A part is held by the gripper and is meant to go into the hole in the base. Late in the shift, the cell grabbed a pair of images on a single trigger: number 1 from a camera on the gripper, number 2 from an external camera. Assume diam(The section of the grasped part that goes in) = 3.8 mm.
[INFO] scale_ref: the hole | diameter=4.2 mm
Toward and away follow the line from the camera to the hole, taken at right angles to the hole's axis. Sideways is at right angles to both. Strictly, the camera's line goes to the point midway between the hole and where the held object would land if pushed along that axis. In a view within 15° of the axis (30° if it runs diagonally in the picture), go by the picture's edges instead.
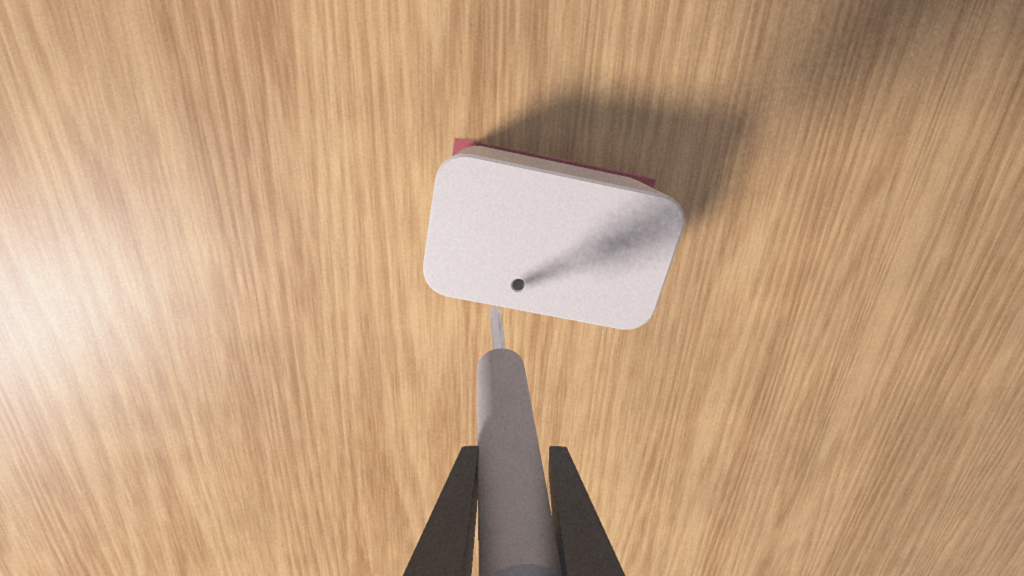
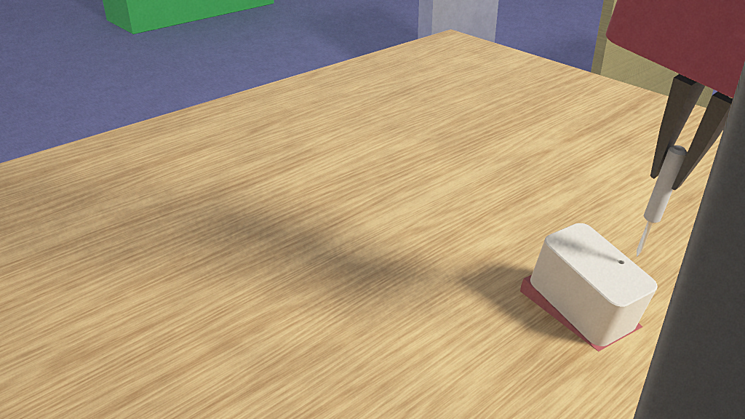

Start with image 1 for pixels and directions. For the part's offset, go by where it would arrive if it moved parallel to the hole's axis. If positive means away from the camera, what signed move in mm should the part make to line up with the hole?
-4 mm

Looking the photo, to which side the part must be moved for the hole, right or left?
Right

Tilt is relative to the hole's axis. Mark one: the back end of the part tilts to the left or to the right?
right

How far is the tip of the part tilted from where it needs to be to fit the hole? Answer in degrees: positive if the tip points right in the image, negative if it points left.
-5°

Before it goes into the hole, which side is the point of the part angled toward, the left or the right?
It's angled toward the left.

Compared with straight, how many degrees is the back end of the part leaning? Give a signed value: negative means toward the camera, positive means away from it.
+3°

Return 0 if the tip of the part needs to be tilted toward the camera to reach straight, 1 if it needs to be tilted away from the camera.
1
